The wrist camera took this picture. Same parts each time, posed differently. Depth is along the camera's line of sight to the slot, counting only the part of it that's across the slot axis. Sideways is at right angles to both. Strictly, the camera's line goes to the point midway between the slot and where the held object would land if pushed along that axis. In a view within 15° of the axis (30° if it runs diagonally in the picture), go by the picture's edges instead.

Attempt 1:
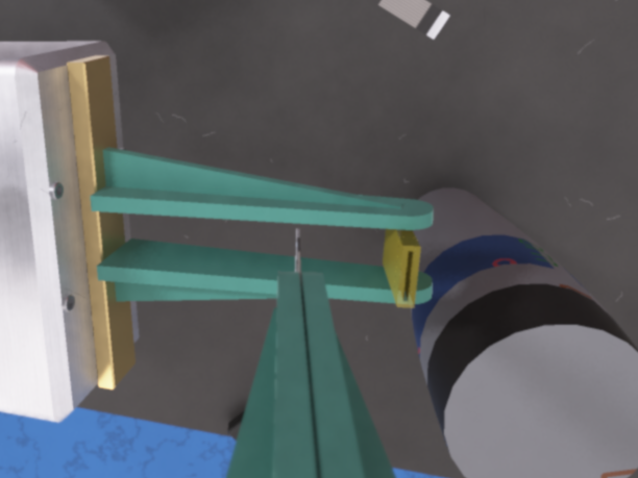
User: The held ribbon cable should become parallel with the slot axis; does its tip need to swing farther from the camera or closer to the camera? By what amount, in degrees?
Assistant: Farther, 2°

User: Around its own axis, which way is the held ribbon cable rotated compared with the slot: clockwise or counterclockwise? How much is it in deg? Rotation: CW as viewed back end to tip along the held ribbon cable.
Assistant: Counterclockwise, 1°

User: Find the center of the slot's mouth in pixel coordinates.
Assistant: (408, 277)

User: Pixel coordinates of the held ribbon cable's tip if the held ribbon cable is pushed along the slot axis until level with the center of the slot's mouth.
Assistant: (294, 211)

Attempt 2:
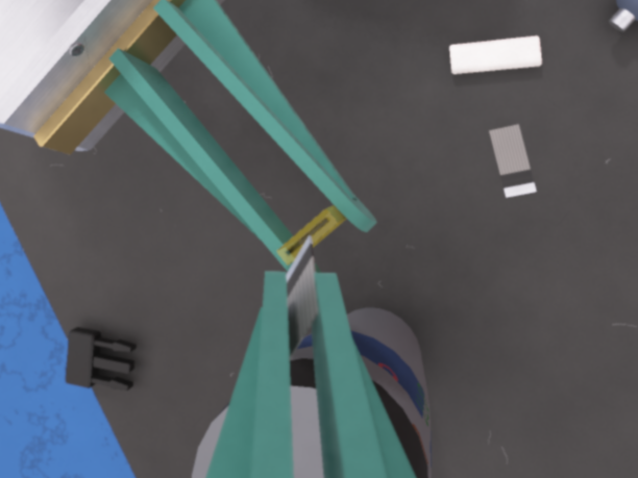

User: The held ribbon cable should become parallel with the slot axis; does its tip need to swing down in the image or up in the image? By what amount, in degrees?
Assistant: Down, 15°

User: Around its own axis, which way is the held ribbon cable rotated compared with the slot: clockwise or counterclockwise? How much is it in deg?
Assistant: Counterclockwise, 19°

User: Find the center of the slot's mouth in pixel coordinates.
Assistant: (306, 237)

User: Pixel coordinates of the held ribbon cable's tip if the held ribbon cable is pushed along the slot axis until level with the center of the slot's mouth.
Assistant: (320, 244)

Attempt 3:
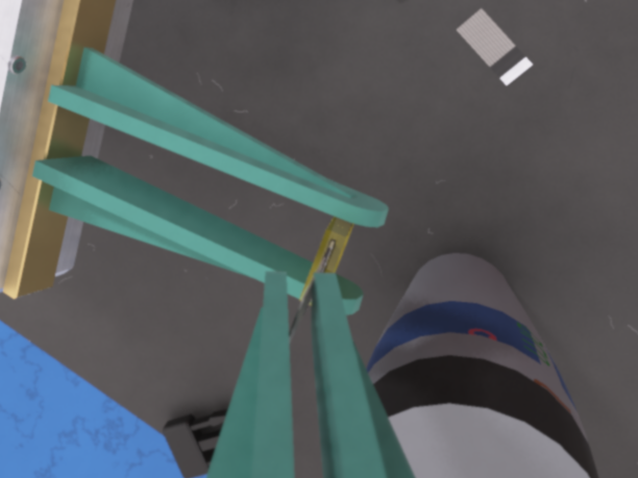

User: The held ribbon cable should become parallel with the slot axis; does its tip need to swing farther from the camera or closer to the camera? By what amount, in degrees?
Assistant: 0°

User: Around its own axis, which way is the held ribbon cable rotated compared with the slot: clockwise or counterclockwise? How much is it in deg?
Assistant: 0°

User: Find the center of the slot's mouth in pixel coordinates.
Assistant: (322, 269)

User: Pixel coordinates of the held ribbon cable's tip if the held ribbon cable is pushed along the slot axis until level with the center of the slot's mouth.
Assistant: (322, 268)

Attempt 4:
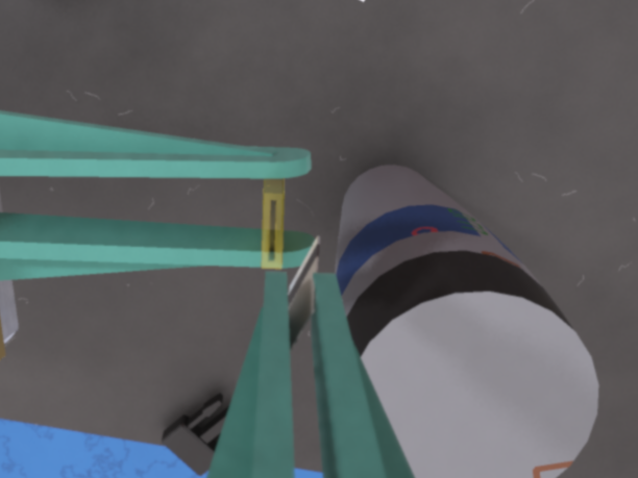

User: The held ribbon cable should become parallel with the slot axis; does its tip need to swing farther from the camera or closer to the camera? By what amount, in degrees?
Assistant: 0°

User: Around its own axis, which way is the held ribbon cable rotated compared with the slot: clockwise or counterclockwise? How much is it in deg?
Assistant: Clockwise, 25°

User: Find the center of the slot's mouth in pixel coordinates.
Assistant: (272, 231)

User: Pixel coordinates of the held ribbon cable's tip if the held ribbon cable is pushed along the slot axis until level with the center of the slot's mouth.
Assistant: (304, 255)

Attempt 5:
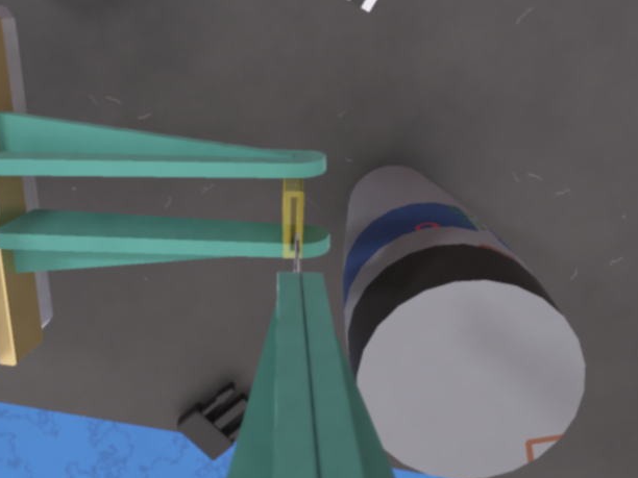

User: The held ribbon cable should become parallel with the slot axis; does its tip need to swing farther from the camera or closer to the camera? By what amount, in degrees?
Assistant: 0°

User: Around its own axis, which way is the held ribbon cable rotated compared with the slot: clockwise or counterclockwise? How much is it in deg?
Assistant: 0°

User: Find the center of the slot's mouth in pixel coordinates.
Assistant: (293, 225)

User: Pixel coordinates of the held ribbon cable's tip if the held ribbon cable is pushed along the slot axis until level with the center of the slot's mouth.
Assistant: (293, 225)

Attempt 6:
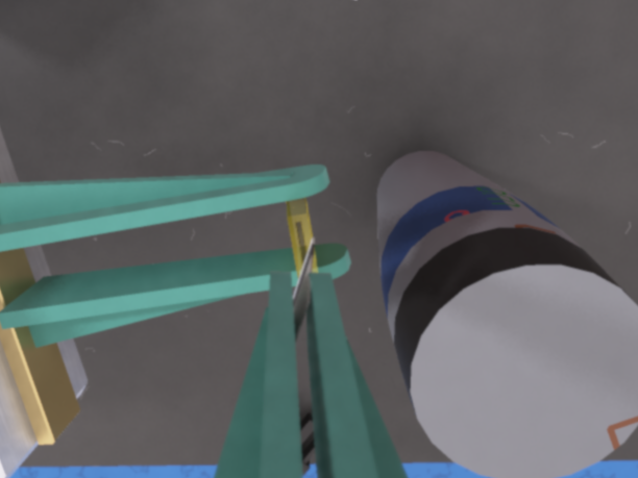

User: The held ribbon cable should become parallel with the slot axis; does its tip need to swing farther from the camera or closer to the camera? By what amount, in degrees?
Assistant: Closer, 3°

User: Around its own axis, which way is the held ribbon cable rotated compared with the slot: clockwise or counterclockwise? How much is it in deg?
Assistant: Clockwise, 27°

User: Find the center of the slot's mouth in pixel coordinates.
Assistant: (303, 251)

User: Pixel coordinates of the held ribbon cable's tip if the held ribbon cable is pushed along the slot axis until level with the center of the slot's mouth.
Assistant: (303, 251)

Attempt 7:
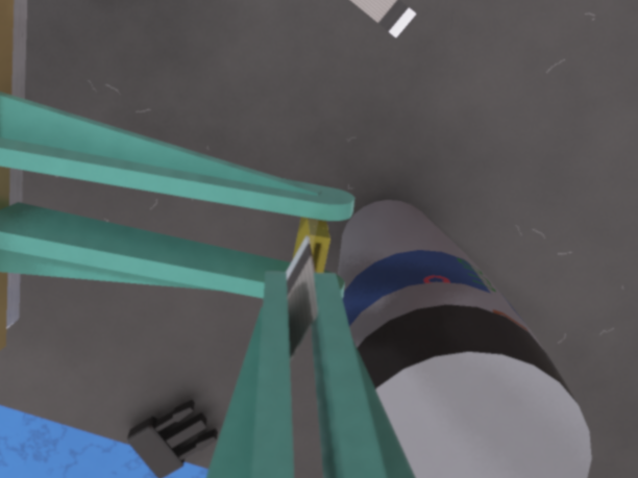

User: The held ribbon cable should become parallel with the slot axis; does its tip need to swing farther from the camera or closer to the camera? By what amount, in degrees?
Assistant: 0°

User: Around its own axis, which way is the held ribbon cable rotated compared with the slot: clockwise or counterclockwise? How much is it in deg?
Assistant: Clockwise, 17°

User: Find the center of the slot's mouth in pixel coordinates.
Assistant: (312, 273)

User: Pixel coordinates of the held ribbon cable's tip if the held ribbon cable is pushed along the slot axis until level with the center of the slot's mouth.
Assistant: (292, 257)
